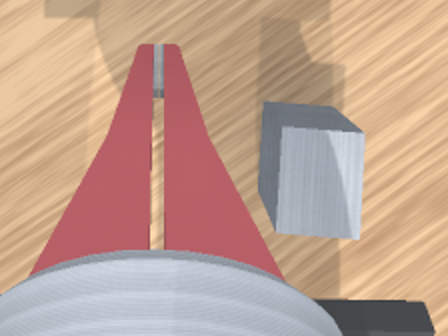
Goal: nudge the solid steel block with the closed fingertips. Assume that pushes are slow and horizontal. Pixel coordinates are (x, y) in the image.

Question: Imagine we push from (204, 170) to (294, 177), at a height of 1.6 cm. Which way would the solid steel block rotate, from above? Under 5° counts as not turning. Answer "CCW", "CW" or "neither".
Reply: CCW
